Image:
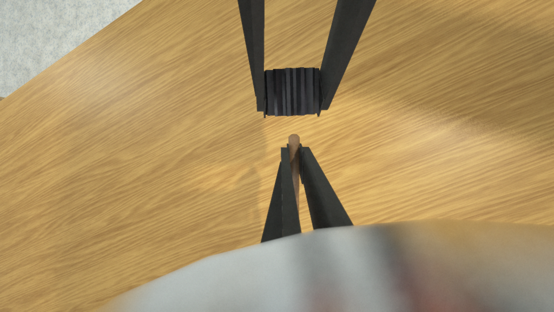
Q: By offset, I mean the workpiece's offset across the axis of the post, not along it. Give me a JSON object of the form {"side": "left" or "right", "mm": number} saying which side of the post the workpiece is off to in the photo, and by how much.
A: {"side": "left", "mm": 0.9}
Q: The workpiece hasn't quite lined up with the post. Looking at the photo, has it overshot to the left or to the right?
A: It has overshot to the left.
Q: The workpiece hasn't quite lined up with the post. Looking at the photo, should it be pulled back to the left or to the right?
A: It should be pulled back to the right.
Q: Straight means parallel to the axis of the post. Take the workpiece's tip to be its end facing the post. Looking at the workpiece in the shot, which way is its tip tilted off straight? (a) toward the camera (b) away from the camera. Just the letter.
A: a
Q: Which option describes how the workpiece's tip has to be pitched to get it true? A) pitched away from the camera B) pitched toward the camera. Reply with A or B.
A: A
